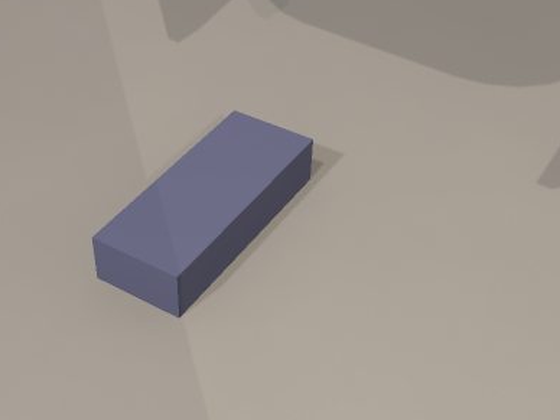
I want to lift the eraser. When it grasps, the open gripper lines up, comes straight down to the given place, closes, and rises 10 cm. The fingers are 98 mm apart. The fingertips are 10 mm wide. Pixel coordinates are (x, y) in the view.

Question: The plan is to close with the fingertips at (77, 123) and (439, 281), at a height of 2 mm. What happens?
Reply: It's held firmly, and lifts cleanly.
